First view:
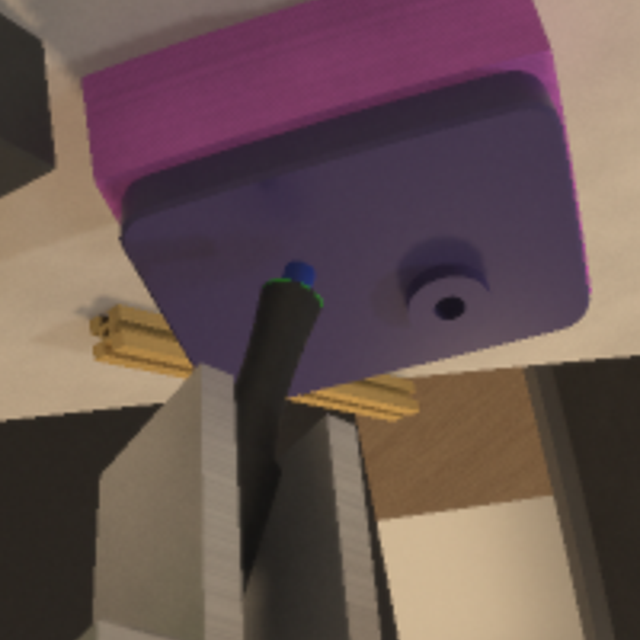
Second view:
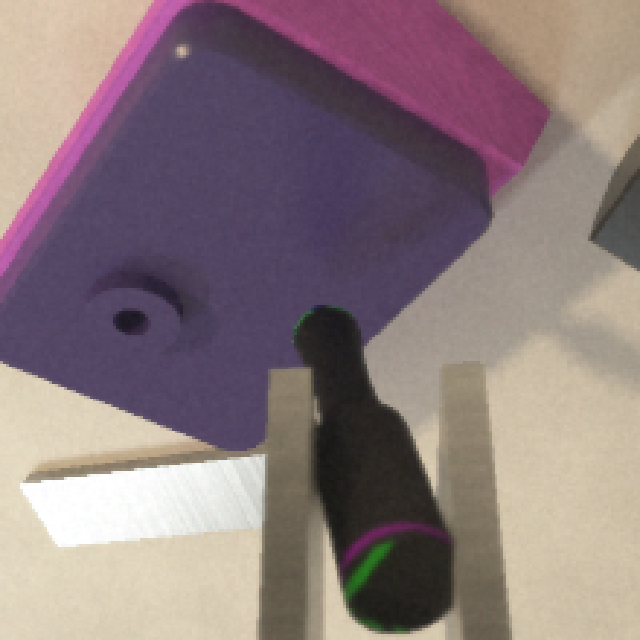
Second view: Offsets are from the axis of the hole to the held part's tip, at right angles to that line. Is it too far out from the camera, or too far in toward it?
Too far in toward the camera, 7.2 mm.
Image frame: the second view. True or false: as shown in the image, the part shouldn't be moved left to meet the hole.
False
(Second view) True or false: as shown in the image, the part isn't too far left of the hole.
True
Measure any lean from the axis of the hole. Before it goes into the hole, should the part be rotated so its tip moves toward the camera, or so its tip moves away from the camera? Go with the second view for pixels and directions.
It should be rotated so its tip moves toward the camera.
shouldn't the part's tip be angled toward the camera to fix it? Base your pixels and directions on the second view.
yes
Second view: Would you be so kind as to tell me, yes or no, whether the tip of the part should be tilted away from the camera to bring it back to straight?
No
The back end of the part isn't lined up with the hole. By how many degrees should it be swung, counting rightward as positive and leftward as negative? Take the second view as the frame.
-6°
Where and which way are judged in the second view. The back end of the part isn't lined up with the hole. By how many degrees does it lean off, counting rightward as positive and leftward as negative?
+6°
